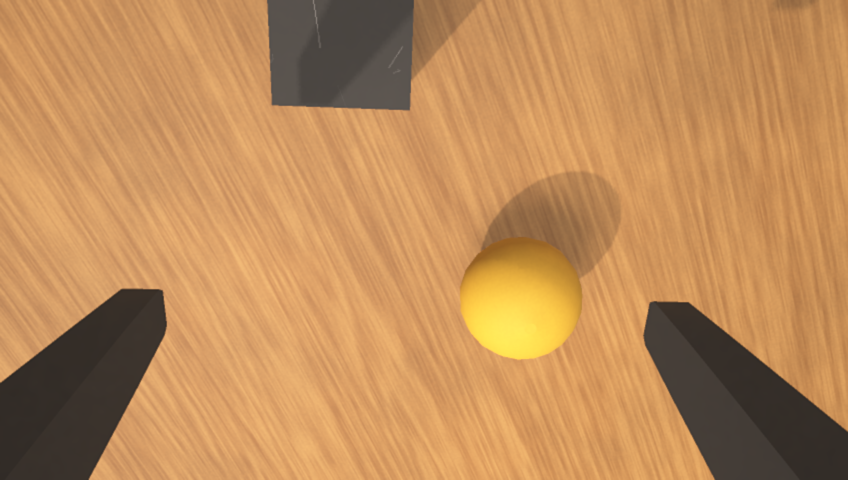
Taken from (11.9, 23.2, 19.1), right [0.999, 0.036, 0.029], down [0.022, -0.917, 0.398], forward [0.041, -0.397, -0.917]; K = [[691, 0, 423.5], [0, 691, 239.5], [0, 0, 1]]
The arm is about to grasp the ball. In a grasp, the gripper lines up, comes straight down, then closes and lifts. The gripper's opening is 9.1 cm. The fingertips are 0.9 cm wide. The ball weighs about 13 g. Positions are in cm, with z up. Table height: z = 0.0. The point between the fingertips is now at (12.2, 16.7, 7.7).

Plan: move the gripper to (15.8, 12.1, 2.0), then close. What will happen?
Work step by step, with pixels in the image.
Open fingertips: (370, 355) and (678, 361)
Their height above the table: 2.0 cm
Way in: clear.
The fingers overlap it by 0.7 cm from their tips.
They meet a corner or a slope.
That's too steep for friction to hold.
Answer: It slips out as the fingers close.

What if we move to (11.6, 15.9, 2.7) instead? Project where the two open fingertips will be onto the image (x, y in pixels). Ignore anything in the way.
(205, 241) and (555, 251)

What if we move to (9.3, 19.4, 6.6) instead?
(7, 147) and (500, 163)
